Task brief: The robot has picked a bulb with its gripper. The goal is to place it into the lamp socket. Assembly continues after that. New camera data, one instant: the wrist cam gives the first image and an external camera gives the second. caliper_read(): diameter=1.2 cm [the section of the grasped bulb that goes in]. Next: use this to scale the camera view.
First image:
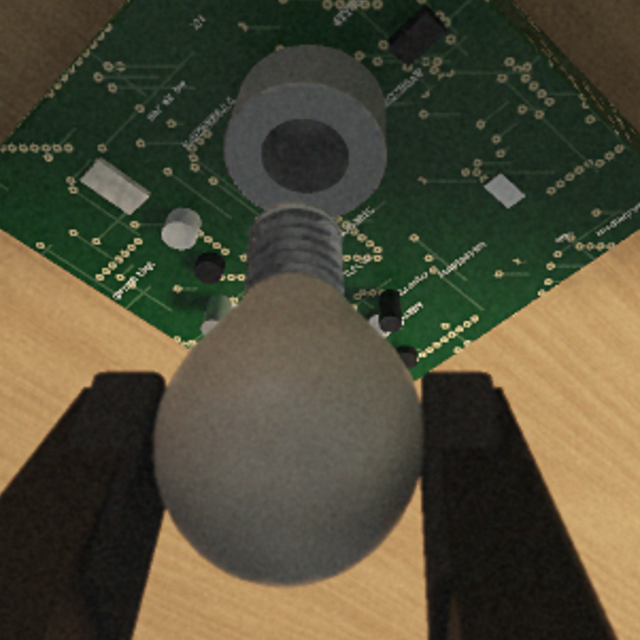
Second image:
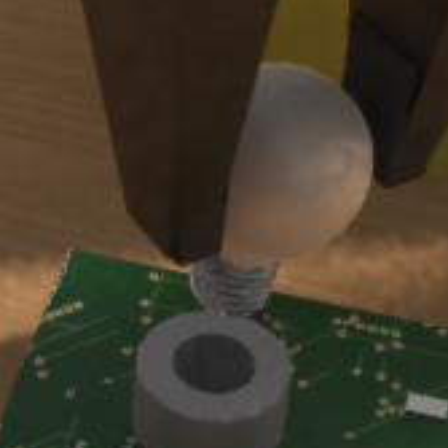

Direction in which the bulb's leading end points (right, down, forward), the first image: [-0.07, -0.66, 0.75]
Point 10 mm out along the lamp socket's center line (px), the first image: (298, 196)
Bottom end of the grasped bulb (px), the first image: (295, 233)
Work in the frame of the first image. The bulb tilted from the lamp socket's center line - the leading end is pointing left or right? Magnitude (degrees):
Left, 6°
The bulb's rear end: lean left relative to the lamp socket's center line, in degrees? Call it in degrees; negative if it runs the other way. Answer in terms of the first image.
-6
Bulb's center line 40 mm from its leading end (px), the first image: (289, 567)
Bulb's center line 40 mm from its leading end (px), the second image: (297, 96)
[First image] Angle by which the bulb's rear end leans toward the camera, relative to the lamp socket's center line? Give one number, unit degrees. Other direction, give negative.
-9
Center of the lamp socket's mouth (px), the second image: (214, 363)
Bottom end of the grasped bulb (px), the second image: (227, 288)
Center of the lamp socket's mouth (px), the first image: (305, 157)
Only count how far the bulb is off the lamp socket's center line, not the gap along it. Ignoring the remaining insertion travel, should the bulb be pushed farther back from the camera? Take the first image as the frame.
No.
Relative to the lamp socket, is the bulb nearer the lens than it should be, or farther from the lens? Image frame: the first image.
Farther
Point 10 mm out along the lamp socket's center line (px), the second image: (219, 316)
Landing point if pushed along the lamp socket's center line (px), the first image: (306, 162)
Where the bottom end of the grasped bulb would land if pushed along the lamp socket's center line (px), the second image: (218, 367)
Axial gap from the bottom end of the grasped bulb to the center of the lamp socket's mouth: 16.6 mm
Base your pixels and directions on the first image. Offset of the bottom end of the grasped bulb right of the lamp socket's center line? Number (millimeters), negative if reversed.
0.3
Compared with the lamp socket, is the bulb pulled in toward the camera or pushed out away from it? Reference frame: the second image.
Pulled in
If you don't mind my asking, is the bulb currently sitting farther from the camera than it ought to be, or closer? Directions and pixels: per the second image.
closer
